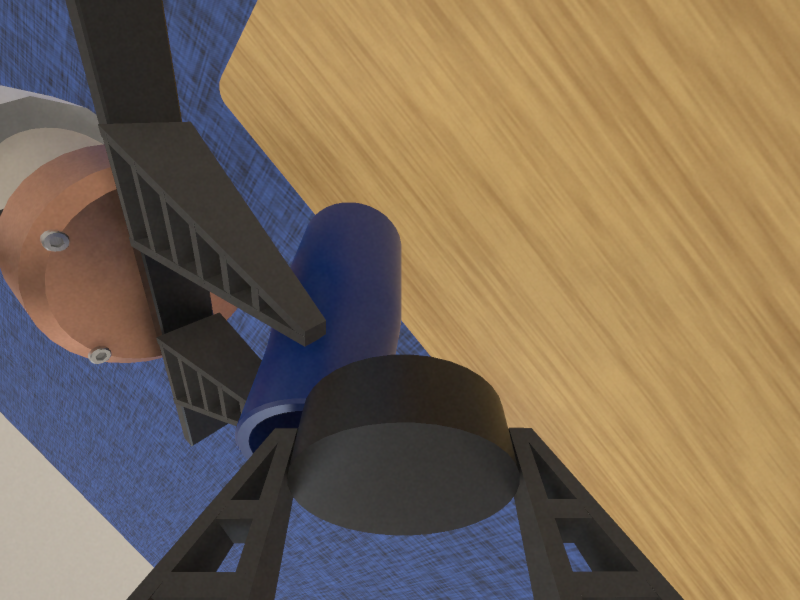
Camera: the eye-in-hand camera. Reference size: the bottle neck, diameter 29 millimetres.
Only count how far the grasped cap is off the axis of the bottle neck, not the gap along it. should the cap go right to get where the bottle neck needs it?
no

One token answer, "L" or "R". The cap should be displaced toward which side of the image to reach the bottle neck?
L

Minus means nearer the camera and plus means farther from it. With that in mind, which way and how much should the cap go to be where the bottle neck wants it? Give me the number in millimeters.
+11.1 mm

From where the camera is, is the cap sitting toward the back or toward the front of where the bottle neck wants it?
front
